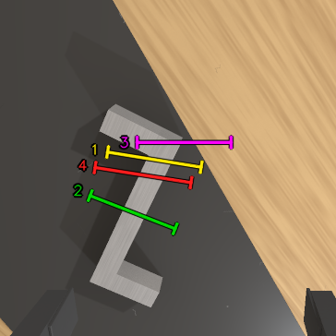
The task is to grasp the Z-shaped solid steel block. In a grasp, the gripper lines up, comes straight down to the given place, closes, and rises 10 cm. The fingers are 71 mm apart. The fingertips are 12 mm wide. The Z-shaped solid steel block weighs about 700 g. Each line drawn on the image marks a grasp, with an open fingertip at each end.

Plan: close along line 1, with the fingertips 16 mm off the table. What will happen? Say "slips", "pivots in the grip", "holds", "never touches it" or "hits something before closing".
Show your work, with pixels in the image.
Open fingertips: (107, 152) and (201, 167)
Way in: clear.
The fingers overlap it by 8 mm from their tips.
Width at the pads: 21 mm
Once gripped, the pads press on it about 15° from head-on.
Weight: about 700 g
Center of mass: (134, 212), 51 mm horizontally from the middle of where it's gripped
That's more twist than the pads can resist.
Answer: pivots in the grip
